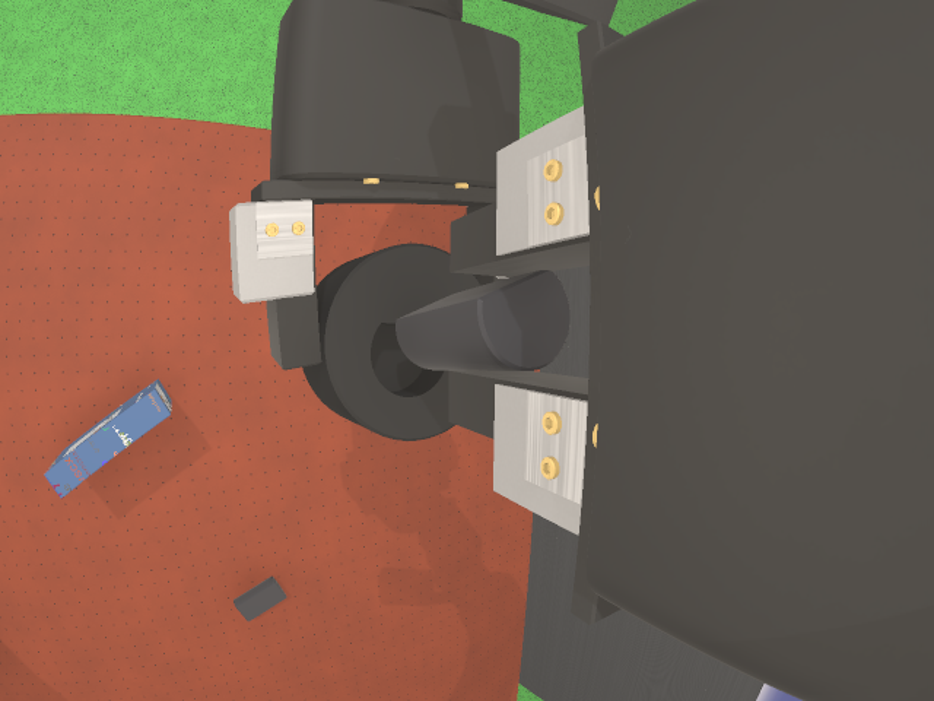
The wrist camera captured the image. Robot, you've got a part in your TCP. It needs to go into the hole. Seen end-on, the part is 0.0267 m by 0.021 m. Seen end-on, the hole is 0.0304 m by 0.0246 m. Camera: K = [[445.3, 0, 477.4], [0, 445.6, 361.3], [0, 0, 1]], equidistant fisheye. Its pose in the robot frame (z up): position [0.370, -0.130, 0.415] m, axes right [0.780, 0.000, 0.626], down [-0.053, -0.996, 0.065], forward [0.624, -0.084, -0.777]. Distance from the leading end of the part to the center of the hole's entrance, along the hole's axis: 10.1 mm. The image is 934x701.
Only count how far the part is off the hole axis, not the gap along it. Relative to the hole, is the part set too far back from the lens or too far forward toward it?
Too far back from the lens, 2 mm.
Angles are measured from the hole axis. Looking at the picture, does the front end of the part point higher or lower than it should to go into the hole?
lower
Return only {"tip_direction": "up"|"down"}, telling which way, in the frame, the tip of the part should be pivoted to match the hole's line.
{"tip_direction": "up"}
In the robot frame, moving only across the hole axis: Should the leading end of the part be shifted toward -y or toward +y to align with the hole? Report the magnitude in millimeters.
-y, 8 mm
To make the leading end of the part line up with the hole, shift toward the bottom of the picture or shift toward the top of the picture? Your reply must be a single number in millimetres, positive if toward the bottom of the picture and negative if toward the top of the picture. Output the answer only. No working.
+8
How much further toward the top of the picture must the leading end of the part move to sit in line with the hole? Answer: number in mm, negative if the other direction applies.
-8
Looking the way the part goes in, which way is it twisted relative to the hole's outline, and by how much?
Counterclockwise, 26°
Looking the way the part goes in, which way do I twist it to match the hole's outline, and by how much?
Clockwise, 26°
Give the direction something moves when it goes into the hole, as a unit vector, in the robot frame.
[0.01, 0.00, -1.00]
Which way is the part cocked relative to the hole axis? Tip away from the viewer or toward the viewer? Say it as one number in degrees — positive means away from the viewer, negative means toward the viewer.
+7
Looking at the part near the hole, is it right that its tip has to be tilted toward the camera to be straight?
Yes
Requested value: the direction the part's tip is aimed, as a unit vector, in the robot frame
[0.13, -0.08, -0.99]
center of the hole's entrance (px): (411, 352)
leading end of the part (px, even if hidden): (433, 328)
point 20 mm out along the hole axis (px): (444, 356)
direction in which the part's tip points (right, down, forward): [-0.52, 0.01, 0.86]
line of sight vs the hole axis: 30 degrees
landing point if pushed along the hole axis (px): (417, 328)
